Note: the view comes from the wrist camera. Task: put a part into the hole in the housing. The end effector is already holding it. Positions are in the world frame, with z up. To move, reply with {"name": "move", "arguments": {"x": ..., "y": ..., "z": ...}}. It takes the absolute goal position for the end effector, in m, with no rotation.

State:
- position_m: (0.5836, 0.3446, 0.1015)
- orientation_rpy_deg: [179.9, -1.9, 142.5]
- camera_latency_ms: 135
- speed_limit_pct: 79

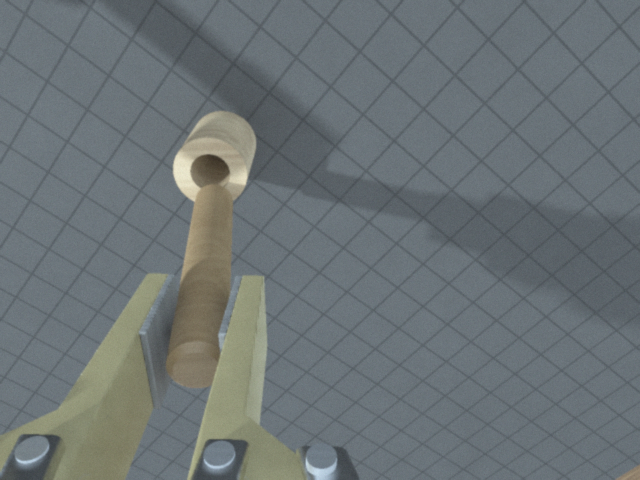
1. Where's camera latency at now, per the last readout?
135 ms
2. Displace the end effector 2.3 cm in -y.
{"name": "move", "arguments": {"x": 0.5836, "y": 0.3216, "z": 0.1015}}
